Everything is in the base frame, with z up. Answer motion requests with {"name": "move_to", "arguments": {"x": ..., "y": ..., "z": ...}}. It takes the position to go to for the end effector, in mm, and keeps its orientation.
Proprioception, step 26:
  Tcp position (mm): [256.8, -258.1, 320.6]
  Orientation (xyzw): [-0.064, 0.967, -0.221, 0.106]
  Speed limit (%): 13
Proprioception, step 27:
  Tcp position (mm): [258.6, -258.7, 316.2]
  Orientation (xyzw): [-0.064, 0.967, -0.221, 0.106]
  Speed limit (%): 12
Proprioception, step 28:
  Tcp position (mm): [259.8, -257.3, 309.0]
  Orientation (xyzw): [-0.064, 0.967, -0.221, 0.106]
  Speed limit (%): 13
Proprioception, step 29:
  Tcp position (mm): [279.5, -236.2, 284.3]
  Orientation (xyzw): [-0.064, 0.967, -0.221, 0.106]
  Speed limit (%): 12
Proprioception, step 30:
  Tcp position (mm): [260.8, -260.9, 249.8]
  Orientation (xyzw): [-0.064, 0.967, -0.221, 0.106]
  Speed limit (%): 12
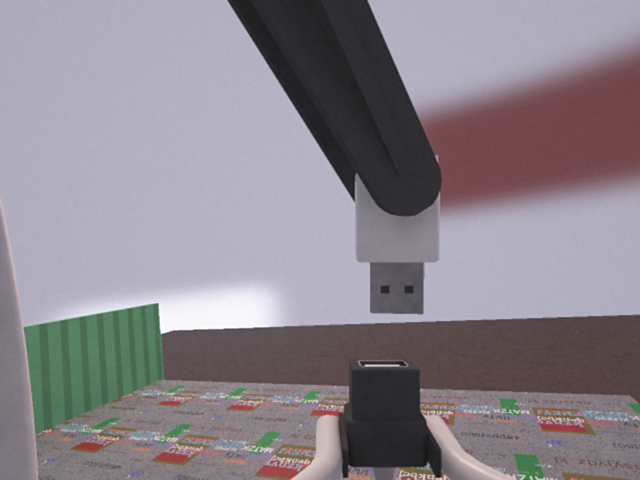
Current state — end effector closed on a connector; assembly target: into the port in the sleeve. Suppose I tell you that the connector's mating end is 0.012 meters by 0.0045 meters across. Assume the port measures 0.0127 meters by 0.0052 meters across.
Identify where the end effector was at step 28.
[259.8, -257.3, 309.0]
